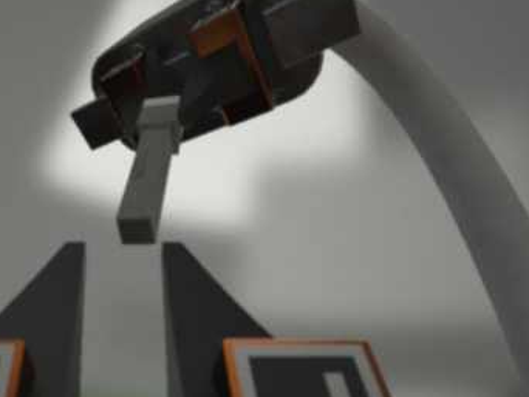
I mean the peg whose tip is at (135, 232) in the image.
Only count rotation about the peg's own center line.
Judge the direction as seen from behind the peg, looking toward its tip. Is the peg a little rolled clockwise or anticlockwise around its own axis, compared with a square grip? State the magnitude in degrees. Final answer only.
Anticlockwise, 21°

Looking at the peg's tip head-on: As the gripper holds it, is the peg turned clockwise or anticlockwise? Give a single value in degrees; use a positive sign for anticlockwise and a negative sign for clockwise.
-21

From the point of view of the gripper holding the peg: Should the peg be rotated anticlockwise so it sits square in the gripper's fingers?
No

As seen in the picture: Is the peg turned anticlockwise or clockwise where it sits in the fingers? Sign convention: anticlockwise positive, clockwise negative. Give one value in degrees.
-21
